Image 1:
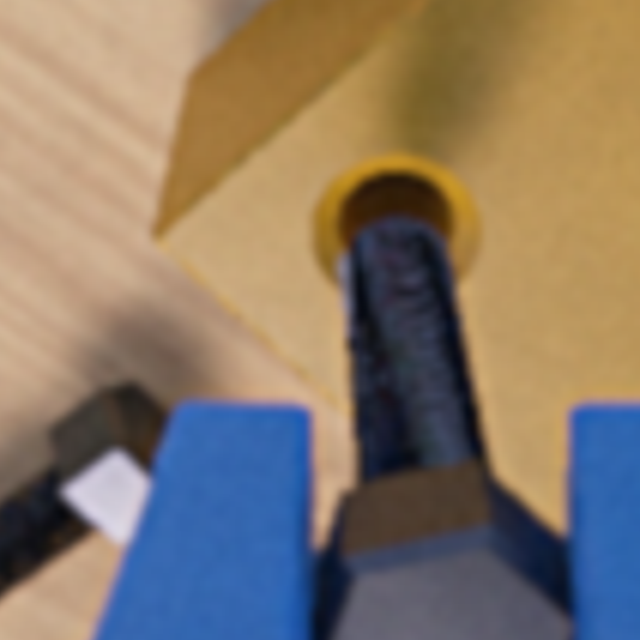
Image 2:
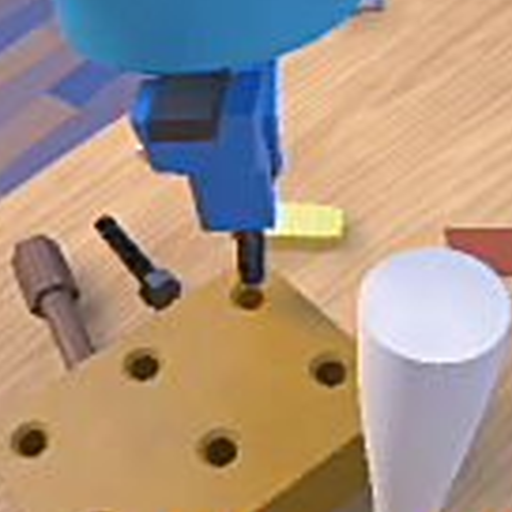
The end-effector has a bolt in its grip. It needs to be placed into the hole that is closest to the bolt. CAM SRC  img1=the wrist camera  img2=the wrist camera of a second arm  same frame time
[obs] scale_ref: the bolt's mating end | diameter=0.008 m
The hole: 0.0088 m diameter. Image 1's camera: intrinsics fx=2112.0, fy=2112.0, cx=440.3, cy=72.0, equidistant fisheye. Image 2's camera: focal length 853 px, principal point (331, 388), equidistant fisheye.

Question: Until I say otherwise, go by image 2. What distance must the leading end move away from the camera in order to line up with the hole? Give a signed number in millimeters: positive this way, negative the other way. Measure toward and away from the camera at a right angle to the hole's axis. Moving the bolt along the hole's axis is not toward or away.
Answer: 0.2
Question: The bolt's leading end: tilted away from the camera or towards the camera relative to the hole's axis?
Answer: Away
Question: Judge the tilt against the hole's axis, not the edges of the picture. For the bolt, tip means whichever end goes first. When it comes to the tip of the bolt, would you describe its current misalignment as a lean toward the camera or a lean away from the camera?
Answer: Away
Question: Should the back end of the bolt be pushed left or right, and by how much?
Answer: Left, 3°
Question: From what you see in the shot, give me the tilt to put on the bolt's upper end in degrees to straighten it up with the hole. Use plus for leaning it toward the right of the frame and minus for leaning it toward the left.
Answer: -3°
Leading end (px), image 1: (397, 269)
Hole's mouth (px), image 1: (396, 234)
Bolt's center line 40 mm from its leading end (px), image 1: (436, 576)
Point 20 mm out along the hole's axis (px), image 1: (398, 371)
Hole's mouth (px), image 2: (250, 294)
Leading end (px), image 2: (251, 277)
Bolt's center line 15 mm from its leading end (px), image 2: (250, 242)
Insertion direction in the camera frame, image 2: [0.01, 0.56, 0.83]
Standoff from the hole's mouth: 7.9 mm
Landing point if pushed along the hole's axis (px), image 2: (254, 294)
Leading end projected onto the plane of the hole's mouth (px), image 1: (396, 219)
